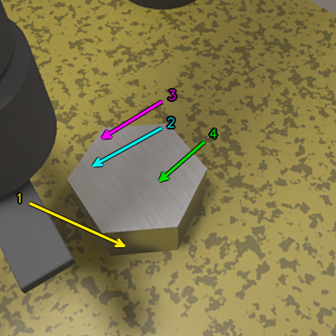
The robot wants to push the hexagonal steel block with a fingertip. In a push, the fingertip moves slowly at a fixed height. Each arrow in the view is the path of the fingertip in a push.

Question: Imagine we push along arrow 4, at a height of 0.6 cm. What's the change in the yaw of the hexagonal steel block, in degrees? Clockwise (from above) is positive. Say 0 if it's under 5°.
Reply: 0
